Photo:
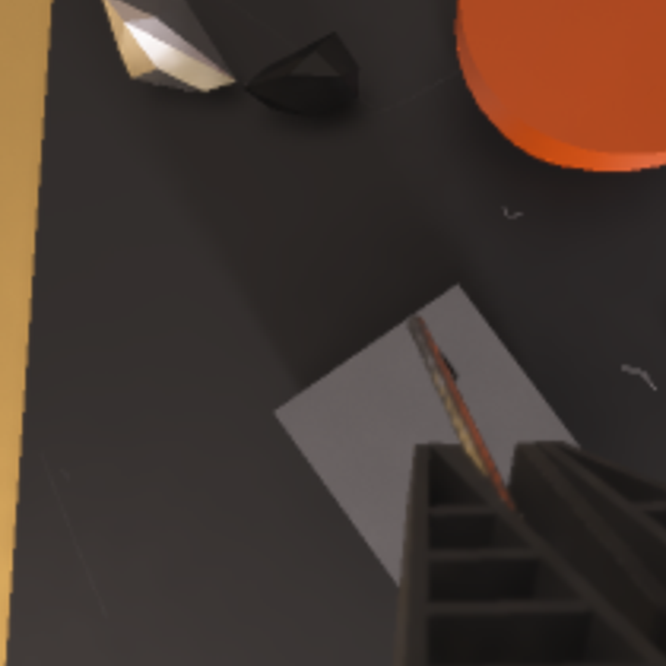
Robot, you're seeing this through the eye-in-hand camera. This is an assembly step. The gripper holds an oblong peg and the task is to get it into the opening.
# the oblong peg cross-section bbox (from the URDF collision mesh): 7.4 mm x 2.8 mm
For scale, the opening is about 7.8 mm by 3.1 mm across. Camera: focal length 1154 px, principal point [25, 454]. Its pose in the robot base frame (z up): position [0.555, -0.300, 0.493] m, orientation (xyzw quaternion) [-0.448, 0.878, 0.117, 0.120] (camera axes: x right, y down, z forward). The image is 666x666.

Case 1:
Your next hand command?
Swing the oblong peg's tail end 10.1° left and 22.1° up in the image, pivoting on its tip. Twist it 9.1° counterclockwise, as seen from its tail end. Move the oblong peg 3.1 mm right and 5.1 mm down in the image. Then slide it straight in.
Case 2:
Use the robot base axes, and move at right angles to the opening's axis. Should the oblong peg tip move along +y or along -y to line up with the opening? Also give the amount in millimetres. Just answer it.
0.6 mm +y
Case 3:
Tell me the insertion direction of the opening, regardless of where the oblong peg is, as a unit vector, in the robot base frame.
[0.00, 0.00, -1.00]
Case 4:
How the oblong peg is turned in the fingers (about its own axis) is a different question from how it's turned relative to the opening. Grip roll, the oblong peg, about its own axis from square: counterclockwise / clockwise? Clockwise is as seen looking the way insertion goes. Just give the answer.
counterclockwise
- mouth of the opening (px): [438, 364]
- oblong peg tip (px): [421, 334]
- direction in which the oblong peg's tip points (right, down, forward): [0.12, -0.47, 0.87]
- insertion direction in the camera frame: [0.32, -0.10, 0.94]
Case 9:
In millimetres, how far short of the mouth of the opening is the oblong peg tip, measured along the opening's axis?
Can't tell exactly when looking along the axis: about 6 to 28 mm. A side view would settle it.
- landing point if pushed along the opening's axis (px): [420, 334]
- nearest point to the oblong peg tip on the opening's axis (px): [440, 366]
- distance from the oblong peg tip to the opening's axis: 6.0 mm
